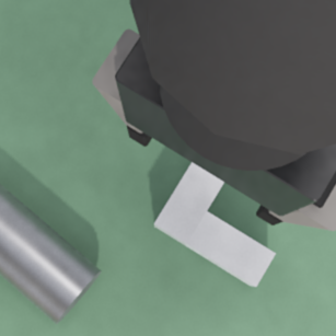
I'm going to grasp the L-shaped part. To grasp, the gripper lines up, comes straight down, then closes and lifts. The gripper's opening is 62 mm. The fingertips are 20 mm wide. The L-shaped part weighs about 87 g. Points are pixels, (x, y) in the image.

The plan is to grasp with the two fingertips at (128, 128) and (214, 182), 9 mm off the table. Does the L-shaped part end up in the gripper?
No.
